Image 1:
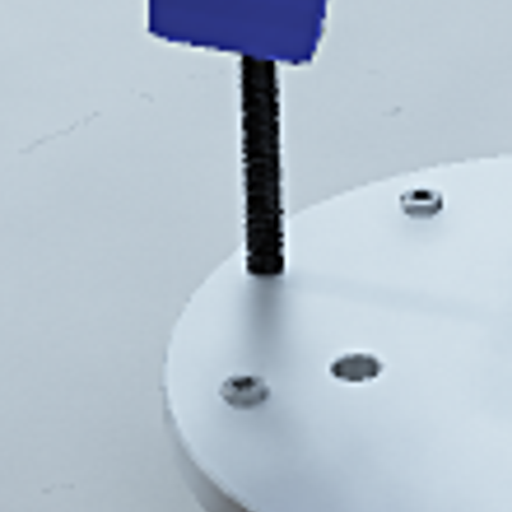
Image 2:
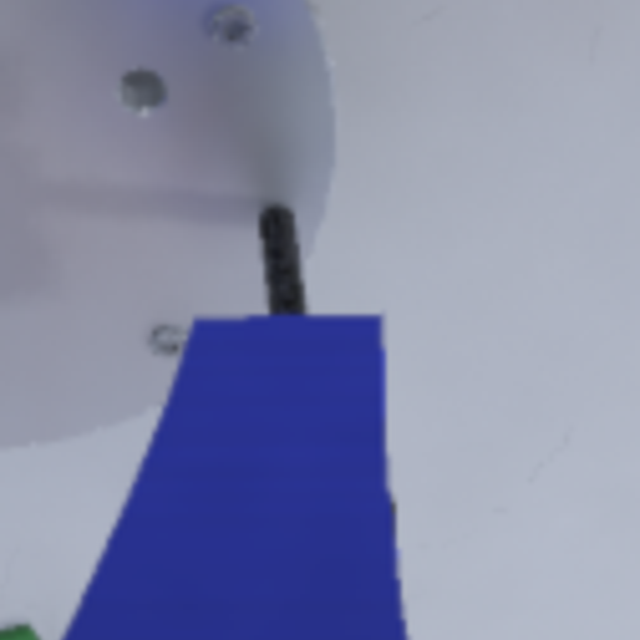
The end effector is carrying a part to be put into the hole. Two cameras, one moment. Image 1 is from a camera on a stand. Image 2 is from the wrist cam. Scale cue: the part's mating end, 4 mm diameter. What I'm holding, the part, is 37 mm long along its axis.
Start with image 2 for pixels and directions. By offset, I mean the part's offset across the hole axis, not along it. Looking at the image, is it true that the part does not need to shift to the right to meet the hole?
Yes

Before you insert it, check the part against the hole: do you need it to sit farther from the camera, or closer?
Closer

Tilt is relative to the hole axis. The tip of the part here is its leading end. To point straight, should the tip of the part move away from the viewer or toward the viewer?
away
